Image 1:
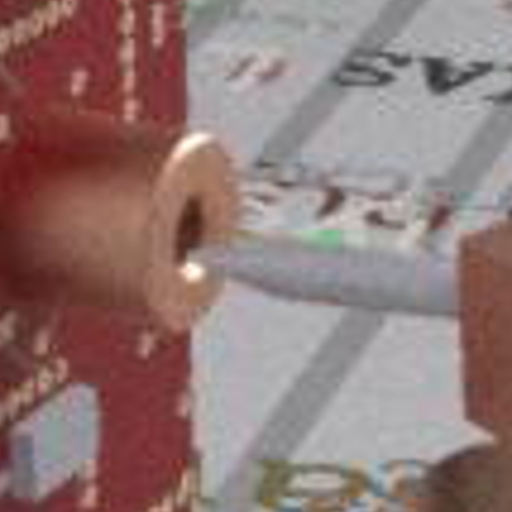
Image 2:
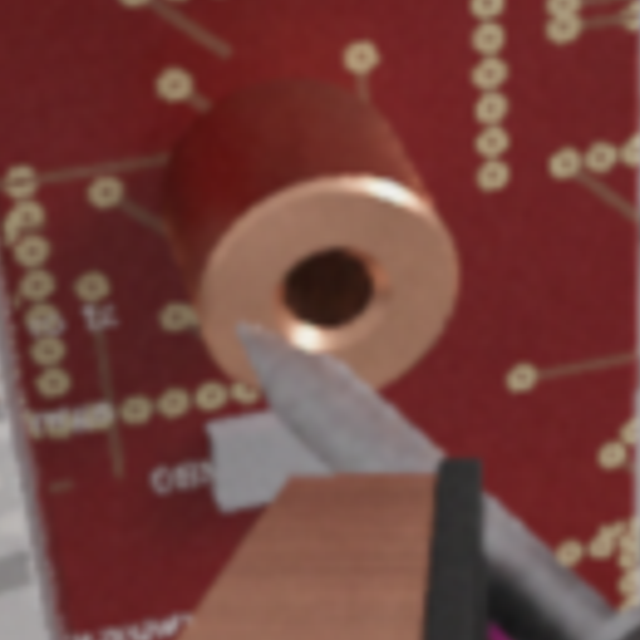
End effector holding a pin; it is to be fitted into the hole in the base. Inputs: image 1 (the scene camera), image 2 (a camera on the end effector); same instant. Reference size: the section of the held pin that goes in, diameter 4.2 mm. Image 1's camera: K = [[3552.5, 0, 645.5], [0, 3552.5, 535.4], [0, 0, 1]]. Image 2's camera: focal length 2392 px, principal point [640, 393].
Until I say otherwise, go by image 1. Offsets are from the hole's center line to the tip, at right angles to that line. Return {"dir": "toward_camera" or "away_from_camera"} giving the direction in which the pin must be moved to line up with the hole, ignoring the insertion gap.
{"dir": "away_from_camera"}
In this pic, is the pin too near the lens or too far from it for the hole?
Too near
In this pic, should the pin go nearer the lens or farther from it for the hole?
Farther
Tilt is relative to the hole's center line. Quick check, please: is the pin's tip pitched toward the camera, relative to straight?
Yes
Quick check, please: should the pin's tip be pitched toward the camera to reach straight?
No
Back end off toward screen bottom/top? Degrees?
Toward screen top, 4°
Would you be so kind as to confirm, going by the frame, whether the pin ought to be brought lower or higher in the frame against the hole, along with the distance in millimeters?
Higher, 1.7 mm
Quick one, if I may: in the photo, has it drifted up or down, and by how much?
Down, 1.7 mm
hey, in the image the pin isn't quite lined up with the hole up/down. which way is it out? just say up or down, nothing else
down
